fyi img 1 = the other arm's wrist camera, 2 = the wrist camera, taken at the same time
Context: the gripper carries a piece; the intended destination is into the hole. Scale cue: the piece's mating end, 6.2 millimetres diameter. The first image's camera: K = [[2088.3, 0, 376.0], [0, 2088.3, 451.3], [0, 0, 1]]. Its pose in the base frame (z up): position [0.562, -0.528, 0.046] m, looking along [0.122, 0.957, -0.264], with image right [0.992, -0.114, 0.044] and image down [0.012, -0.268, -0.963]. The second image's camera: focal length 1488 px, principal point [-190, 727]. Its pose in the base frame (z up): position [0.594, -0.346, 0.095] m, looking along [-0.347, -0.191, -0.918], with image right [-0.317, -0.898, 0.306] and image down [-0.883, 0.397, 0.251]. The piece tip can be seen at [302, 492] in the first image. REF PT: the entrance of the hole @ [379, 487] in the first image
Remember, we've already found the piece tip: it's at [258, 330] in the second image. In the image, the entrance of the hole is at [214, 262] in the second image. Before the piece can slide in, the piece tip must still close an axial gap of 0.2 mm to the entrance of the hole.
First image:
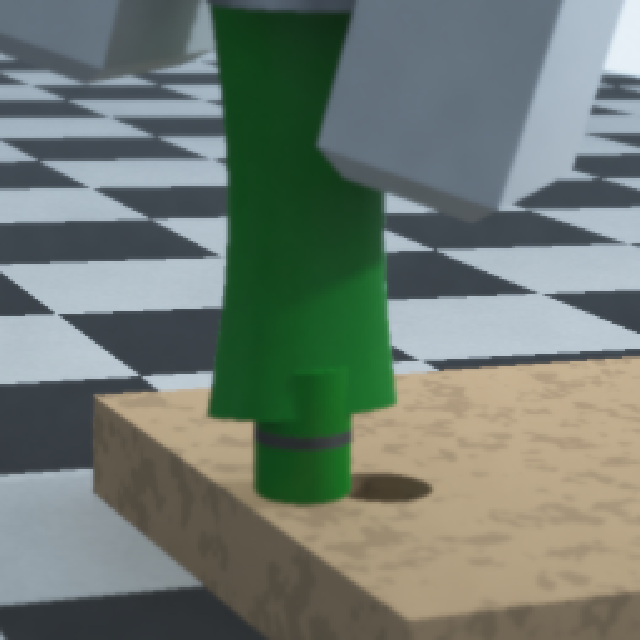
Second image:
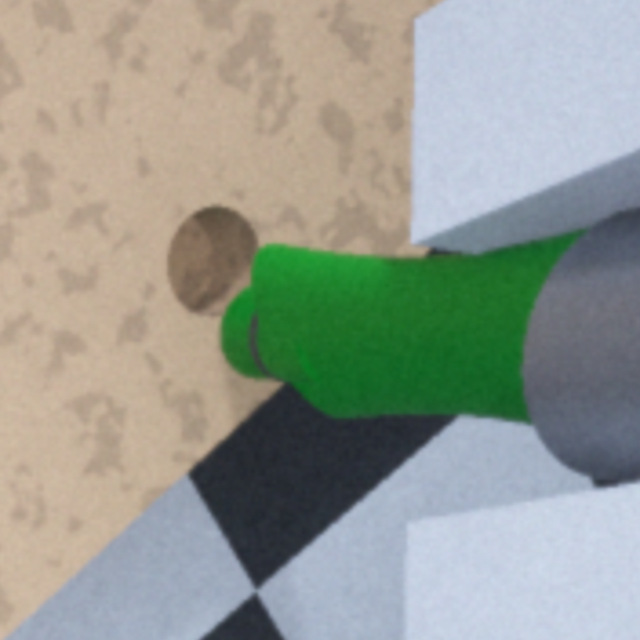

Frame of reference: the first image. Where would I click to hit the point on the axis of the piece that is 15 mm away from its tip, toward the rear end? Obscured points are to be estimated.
[306, 258]
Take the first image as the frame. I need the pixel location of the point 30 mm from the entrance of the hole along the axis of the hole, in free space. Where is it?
[401, 15]
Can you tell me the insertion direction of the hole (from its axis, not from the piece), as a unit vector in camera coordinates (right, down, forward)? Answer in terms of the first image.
[-0.04, 0.96, 0.26]
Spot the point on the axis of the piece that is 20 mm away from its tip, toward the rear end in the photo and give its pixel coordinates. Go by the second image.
[475, 339]
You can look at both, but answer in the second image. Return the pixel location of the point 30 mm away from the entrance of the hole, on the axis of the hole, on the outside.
[576, 238]
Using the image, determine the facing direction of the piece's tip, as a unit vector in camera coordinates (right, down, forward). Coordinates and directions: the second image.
[-0.31, -0.27, 0.91]
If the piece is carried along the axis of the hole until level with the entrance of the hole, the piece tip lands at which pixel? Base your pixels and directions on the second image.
[256, 330]
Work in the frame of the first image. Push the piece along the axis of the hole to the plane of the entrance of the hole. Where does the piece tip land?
[301, 495]
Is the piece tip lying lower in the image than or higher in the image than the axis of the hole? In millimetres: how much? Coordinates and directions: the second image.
4.4 mm lower
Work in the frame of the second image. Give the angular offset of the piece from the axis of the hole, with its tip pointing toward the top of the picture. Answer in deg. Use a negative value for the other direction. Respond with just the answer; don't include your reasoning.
1
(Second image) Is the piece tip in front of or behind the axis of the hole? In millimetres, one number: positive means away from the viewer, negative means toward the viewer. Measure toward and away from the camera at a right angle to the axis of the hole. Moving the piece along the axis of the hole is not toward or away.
3.5
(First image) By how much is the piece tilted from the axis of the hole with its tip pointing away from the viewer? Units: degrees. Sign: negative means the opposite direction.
0
